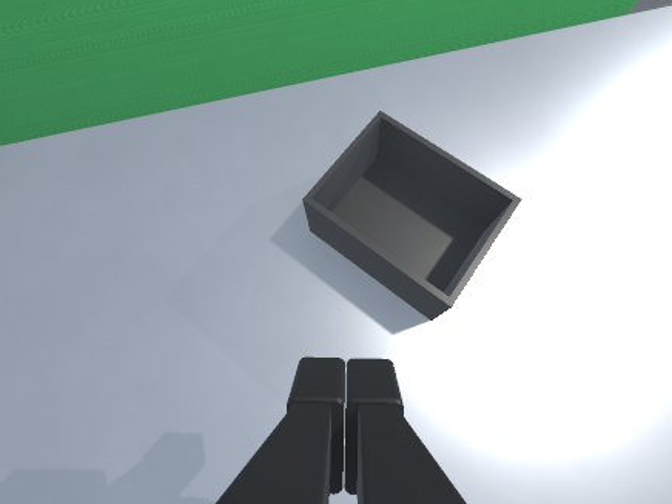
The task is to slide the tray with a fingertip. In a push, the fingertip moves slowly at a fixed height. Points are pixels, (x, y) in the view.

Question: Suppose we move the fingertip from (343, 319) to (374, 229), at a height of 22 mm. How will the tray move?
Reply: It slides, and turns clockwise by about 15° (seen from above).

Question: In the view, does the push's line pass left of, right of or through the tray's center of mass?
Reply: Left of it
